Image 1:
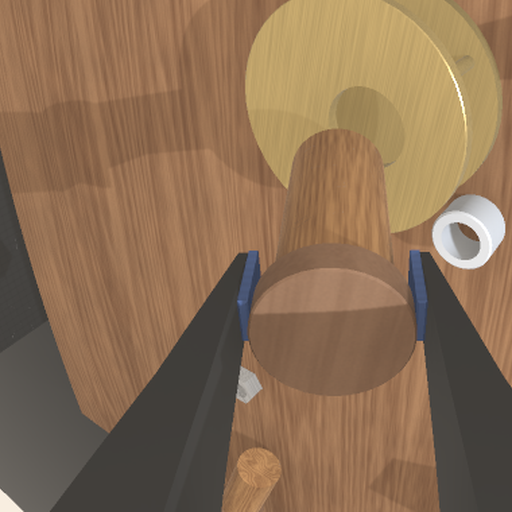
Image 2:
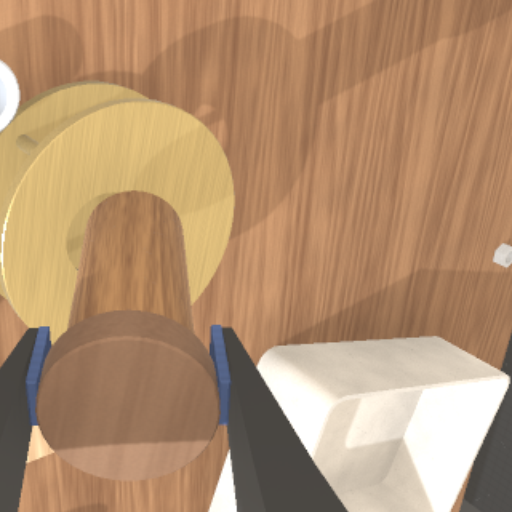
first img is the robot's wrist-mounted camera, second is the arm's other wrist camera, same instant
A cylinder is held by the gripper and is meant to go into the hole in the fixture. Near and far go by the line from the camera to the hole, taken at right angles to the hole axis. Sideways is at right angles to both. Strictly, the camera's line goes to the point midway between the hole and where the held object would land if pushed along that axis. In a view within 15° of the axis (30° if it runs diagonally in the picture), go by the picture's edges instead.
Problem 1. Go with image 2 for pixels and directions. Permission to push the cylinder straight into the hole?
Not yet. Swing the cylinder's rear end 22° toward the top of the picture and 24° to the far side, pivoting on its leading end. Move the cylinder 4.8 mm toward the bottom of the picture and 5.9 mm to the far side. Then guide it straight in.
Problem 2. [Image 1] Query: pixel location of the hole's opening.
(365, 128)
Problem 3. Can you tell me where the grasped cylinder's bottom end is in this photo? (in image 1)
(337, 171)
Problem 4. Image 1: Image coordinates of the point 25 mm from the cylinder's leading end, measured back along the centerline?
(336, 209)
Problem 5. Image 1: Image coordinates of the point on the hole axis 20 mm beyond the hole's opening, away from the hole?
(333, 150)
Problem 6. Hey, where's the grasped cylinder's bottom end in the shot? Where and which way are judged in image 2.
(134, 236)
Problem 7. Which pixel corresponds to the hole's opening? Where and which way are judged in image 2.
(107, 235)
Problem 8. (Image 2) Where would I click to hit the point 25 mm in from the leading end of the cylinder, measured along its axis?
(132, 276)
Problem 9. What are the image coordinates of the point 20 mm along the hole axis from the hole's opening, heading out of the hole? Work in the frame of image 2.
(139, 259)
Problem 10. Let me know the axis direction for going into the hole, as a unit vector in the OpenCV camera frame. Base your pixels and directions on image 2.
[-0.52, -0.39, 0.76]
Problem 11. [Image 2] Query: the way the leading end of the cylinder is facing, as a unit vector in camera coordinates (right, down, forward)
[0.00, -0.47, 0.88]
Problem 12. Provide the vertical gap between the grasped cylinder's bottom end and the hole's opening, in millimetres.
18.9 mm
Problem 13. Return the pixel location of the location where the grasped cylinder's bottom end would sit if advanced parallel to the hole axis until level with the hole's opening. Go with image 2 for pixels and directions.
(104, 215)
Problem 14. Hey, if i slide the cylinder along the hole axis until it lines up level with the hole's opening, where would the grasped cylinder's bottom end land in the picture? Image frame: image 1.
(367, 149)
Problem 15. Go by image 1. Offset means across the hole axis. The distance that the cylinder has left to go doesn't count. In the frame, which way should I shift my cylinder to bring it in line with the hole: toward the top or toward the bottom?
top
